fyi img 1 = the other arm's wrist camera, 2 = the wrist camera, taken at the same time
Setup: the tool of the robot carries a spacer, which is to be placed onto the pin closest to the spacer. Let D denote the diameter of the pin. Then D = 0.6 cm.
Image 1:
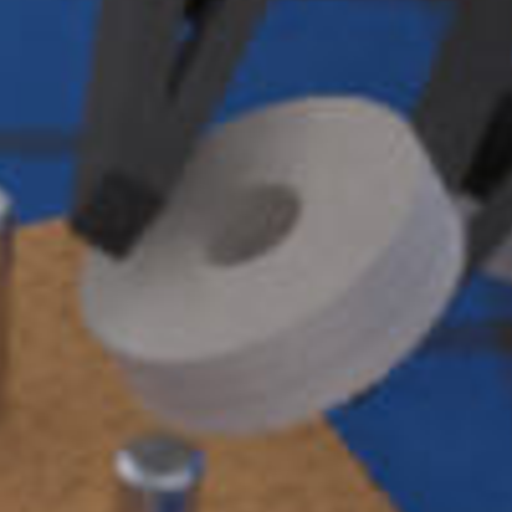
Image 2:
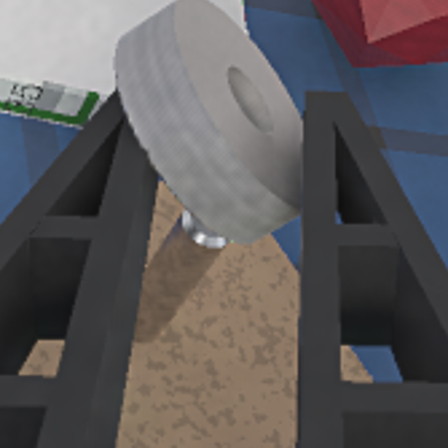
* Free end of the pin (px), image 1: (161, 453)
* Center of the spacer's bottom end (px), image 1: (295, 303)
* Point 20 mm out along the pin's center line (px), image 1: (180, 215)
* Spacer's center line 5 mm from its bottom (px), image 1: (263, 250)
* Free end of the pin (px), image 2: (209, 220)
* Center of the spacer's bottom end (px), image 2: (191, 137)
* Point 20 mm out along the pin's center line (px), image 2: (292, 102)
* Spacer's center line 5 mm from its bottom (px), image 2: (231, 112)
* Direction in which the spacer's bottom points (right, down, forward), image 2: [-0.83, 0.51, 0.21]
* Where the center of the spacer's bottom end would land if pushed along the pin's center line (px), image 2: (141, 214)
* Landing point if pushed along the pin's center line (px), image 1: (279, 456)
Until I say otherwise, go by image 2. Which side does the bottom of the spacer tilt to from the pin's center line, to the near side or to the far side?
Near side
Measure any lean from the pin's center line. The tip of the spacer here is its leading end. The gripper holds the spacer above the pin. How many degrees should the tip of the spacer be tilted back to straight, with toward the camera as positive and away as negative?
-19.4°
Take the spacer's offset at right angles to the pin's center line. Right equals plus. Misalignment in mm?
-6 mm
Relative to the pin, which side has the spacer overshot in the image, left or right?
Left
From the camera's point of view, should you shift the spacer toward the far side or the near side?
The far side
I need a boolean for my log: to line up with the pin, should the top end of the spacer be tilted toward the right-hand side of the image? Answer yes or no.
no
